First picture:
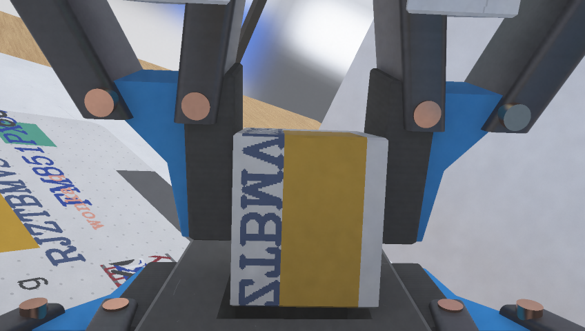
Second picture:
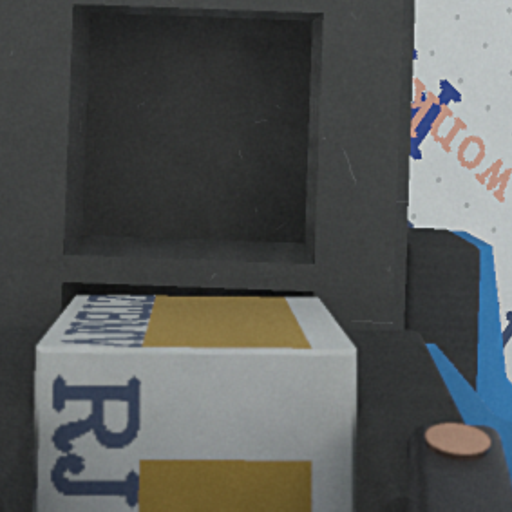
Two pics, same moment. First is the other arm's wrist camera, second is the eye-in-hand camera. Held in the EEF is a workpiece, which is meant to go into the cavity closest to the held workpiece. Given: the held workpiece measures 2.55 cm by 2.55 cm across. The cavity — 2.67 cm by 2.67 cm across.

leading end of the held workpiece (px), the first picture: (300, 279)
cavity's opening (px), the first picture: (293, 283)
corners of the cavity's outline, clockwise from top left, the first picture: (235, 257), (349, 257), (372, 319), (216, 318)
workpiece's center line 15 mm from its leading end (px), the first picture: (303, 205)
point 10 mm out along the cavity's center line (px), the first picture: (294, 236)
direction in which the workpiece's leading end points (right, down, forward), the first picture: [-0.03, 0.99, 0.11]
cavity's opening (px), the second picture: (183, 413)
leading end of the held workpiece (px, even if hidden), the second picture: (195, 418)
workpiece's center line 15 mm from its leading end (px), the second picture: (195, 459)
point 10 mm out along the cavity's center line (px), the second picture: (178, 443)
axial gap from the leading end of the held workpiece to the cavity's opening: 1.1 mm
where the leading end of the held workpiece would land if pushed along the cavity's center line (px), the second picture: (196, 415)
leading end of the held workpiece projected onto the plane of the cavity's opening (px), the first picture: (300, 284)
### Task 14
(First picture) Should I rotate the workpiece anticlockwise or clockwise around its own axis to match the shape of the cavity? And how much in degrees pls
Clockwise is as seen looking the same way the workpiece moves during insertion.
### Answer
clockwise, 1 deg
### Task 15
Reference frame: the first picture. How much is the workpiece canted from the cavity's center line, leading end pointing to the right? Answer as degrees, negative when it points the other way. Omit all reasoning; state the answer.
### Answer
-1
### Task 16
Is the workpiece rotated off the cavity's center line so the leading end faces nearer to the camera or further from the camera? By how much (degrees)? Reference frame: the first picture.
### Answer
nearer, 3 deg
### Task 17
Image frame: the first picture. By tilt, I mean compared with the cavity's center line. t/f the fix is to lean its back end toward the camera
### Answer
true
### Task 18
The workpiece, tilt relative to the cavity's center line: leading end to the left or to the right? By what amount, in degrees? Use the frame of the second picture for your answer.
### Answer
left, 1 deg
